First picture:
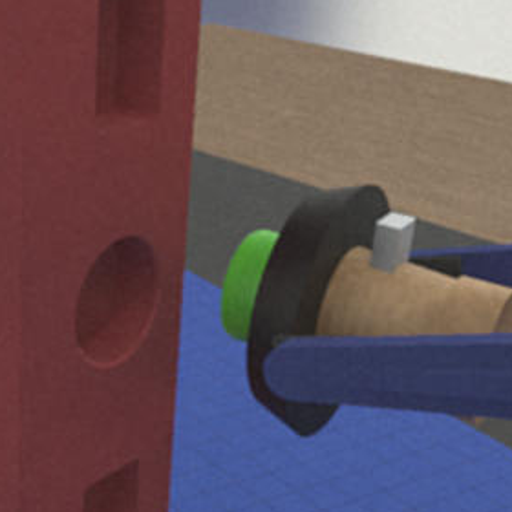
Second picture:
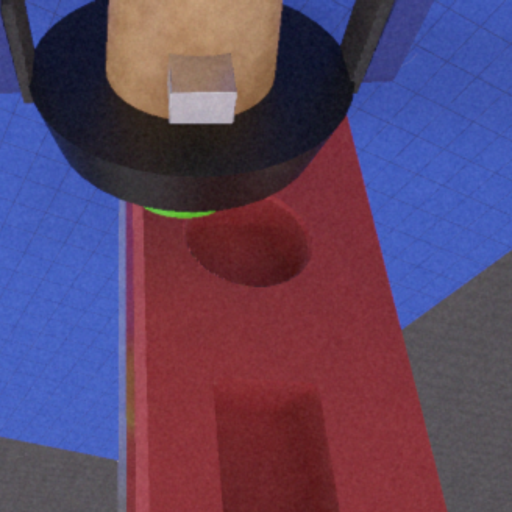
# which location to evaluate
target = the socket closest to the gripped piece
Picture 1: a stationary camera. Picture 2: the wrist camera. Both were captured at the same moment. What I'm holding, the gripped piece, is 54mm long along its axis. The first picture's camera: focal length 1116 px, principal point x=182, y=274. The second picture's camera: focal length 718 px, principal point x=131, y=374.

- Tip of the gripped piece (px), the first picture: x=245, y=283
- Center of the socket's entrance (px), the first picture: x=120, y=302
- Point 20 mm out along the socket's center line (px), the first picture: x=198, y=328
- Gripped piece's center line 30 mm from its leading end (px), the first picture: x=379, y=323
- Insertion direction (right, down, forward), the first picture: [-0.81, -0.25, 0.54]
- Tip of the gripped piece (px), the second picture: x=182, y=175
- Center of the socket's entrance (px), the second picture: x=247, y=235
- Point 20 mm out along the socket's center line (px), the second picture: x=273, y=163
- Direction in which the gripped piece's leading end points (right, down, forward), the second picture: [0.00, 0.56, 0.83]
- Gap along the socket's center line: 19.3 mm
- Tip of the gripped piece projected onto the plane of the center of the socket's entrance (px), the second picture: x=166, y=245
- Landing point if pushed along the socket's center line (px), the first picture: x=172, y=261

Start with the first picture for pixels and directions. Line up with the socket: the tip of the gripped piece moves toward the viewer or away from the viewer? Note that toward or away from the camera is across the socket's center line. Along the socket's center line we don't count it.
Toward

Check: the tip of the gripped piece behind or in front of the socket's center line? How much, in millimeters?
Behind, 14.3 mm

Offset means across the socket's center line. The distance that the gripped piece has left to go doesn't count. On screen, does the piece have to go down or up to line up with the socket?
Down

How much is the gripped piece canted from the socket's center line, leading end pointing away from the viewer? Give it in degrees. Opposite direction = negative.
-7

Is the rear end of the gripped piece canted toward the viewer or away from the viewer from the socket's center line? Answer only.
Away

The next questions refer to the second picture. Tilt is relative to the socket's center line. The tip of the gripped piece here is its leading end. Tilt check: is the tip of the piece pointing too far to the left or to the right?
right

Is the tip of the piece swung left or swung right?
It's swung right.
